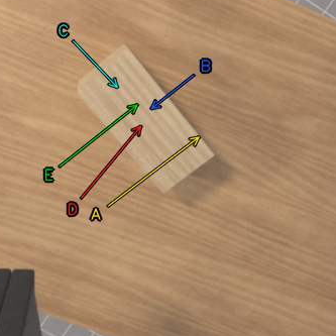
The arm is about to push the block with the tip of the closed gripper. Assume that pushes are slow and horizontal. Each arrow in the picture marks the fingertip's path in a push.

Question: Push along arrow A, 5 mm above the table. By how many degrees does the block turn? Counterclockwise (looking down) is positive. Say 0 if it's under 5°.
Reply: 39
